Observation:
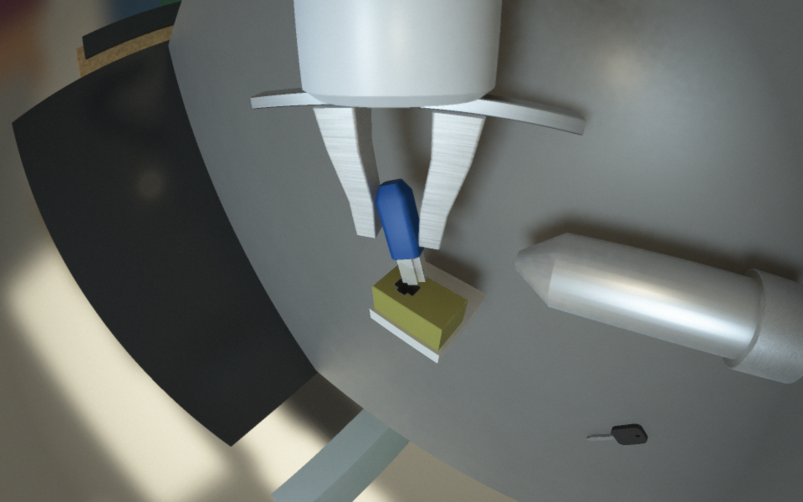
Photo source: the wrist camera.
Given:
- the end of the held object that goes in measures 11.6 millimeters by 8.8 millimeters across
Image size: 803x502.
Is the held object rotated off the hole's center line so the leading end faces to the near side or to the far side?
near side
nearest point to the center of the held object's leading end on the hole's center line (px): (407, 274)
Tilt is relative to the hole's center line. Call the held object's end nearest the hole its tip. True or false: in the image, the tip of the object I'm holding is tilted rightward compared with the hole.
True
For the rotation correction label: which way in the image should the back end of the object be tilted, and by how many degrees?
Right, 14°
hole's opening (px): (407, 286)
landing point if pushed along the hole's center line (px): (415, 290)
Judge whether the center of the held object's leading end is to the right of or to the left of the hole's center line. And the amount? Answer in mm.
right, 4 mm
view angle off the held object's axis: 60 degrees
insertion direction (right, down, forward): [0.01, 0.75, 0.67]
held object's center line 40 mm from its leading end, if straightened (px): (418, 212)
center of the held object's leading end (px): (415, 278)
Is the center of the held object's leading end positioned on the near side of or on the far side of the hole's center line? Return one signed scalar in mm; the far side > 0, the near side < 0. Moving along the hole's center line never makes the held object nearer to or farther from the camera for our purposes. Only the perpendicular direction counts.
-3
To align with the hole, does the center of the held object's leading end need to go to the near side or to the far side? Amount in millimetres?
far side, 3 mm
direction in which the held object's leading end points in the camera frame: [0.24, 0.88, 0.41]
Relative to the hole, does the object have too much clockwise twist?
No.
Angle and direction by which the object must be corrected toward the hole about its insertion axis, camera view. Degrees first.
23° clockwise
